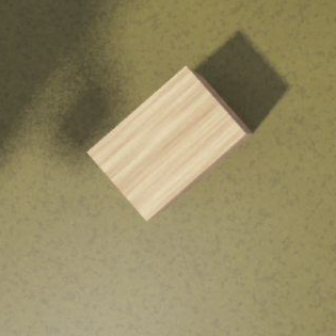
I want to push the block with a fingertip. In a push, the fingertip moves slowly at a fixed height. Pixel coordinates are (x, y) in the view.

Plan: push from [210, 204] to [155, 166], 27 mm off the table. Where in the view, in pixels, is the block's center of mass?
[177, 142]

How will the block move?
It slides, and turns clockwise by about 30° (seen from above).
